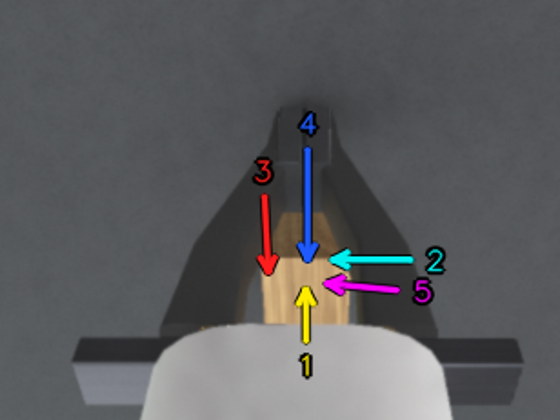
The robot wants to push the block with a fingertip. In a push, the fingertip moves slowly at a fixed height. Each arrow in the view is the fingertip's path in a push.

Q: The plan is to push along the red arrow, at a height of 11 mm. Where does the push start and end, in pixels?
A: From [264, 196] to [268, 271]

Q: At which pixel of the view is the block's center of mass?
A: [306, 272]

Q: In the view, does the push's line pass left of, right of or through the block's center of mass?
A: Left of it

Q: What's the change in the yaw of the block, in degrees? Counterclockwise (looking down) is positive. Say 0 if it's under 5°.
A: 28
